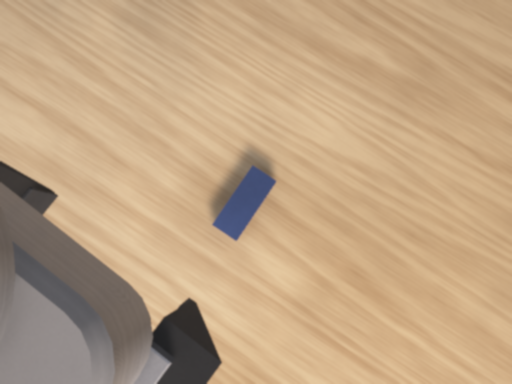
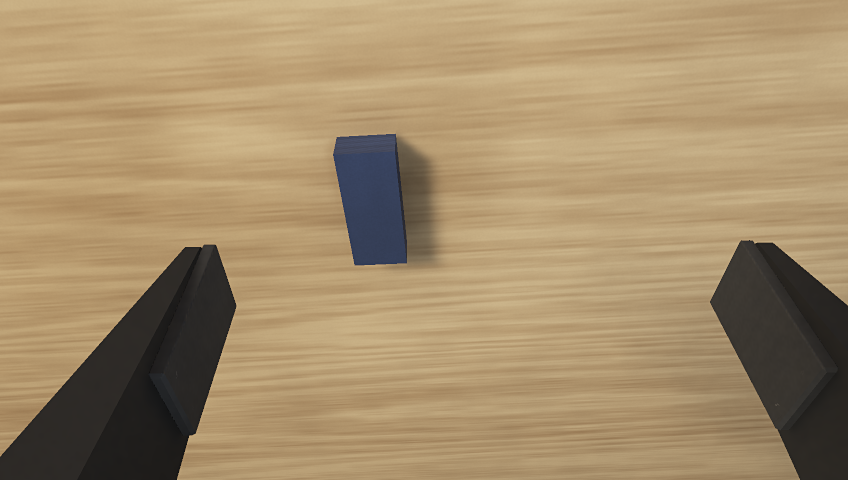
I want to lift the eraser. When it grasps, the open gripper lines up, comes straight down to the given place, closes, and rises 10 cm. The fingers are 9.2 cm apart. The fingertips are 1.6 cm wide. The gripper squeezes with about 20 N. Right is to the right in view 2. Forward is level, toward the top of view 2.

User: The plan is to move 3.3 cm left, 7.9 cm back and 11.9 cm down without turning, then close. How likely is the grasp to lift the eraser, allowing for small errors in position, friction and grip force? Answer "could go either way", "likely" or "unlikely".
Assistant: likely

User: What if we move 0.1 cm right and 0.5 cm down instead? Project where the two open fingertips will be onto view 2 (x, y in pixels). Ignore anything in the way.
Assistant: (236, 257) and (715, 253)

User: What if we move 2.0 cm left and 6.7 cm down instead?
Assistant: (217, 102) and (552, 100)

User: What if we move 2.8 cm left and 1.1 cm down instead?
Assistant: (98, 238) and (559, 234)

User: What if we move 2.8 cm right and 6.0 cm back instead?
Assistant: (392, 439) and (750, 435)
